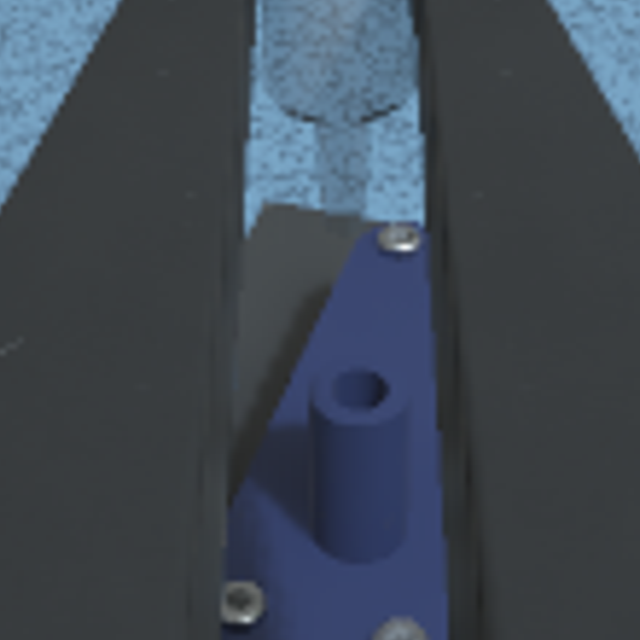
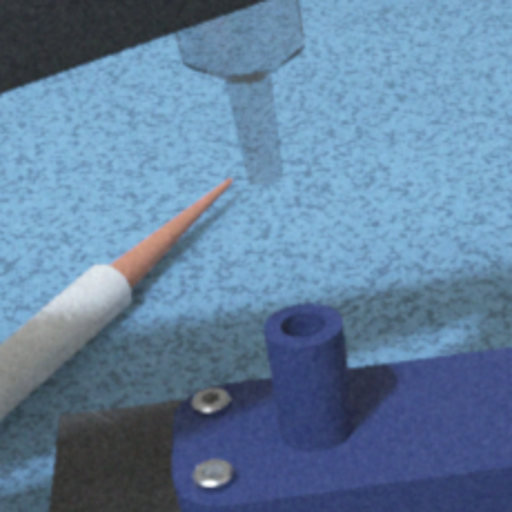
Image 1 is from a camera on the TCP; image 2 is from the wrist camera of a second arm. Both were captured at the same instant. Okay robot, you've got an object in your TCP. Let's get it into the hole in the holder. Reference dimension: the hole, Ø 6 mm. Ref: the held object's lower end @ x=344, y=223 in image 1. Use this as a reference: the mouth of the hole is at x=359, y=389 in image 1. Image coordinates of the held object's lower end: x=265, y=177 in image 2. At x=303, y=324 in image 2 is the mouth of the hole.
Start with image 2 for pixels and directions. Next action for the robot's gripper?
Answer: Move the object 2.0 mm to the right and 1.0 mm toward the viewer. Then guide it straight in.
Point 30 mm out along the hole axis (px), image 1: x=360, y=135
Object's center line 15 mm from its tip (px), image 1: x=340, y=92
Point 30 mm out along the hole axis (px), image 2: x=273, y=111
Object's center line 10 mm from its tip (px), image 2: x=252, y=100
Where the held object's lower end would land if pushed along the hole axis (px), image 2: x=287, y=322
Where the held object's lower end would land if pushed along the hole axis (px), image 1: x=344, y=401
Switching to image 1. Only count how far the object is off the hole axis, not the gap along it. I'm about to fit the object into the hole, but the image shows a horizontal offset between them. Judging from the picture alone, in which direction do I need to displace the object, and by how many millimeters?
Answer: Right, 1.5 mm.
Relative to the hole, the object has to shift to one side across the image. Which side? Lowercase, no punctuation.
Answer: right
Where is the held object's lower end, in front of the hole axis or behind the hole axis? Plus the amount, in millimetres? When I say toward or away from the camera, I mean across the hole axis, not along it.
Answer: In front, 1.7 mm
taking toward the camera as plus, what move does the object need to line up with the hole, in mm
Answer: -1.7 mm
